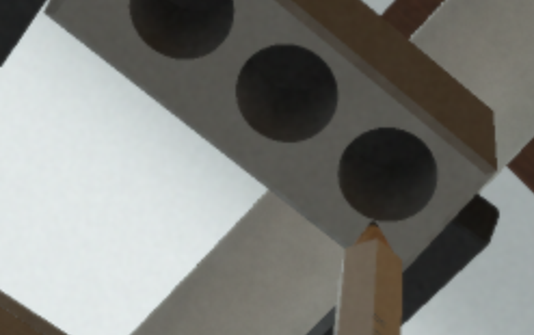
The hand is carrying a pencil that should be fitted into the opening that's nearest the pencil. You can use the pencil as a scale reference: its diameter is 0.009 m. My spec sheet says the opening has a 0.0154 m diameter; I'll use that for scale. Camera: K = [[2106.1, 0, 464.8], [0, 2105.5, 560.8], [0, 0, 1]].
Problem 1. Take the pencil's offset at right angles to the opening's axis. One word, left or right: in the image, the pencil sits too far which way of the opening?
left

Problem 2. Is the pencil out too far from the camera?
No

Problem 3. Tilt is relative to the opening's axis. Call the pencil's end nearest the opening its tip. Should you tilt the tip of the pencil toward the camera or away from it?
toward

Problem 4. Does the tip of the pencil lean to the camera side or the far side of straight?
It leans to the far side, by 5°.
